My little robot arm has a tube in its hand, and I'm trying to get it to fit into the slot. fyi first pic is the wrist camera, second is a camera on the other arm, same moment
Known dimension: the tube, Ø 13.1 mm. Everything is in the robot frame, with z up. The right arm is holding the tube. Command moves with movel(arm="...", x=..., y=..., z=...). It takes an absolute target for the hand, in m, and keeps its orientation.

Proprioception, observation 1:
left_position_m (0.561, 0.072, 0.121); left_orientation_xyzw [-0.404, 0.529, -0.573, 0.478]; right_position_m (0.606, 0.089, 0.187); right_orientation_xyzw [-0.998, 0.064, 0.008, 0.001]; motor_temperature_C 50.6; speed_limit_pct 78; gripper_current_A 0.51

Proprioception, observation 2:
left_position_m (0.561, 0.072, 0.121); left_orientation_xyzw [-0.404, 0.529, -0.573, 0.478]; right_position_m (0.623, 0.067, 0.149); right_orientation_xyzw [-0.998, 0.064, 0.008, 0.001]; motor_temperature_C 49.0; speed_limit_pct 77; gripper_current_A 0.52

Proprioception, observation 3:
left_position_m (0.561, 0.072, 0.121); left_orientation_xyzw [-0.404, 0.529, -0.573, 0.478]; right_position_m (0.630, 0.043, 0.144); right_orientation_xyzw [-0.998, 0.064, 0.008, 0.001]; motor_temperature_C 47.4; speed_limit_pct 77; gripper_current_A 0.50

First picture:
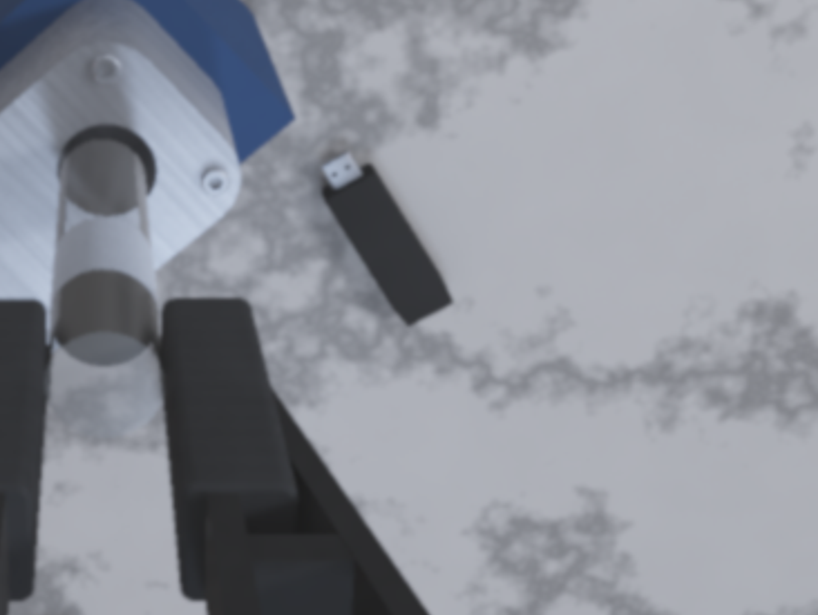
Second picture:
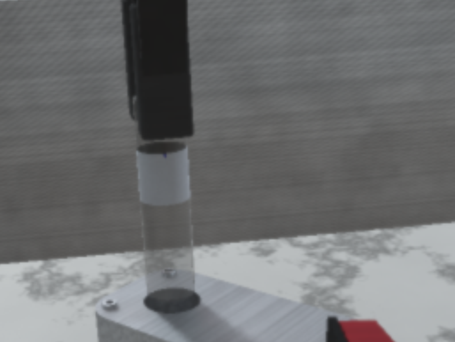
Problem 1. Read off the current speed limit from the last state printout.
77%
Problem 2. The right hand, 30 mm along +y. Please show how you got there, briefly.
Now at (0.630, 0.043, 0.144)
Move by (0.000, 0.030, 0.000)
x: 0.630 + 0.000 = 0.630
y: 0.043 + 0.030 = 0.073
z: 0.144 + 0.000 = 0.144
=> movel(arm="right", x=0.630, y=0.073, z=0.144)
